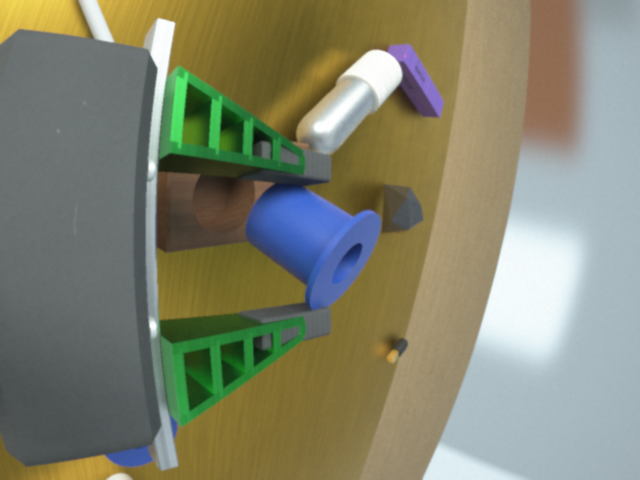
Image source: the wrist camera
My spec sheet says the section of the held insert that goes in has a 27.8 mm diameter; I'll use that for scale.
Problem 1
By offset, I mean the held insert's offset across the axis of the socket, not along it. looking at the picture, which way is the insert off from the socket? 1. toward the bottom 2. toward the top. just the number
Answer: 1
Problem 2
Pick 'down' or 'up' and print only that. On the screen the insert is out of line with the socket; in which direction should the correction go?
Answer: up
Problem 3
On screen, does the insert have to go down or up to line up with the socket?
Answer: Up
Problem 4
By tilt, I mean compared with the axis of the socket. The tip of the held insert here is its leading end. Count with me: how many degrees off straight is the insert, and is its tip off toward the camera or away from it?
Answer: 13.5 degrees, toward the camera.
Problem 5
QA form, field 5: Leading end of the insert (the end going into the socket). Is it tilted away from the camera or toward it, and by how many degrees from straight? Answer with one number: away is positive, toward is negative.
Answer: -13.5°
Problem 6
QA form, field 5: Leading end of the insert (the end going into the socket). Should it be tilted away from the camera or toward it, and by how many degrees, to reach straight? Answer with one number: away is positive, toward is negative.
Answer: 13.5°
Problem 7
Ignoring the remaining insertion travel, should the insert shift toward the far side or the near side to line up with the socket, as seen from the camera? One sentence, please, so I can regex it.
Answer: It should shift toward the near side.
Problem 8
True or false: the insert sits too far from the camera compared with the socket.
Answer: True
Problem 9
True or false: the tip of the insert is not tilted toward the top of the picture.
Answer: False
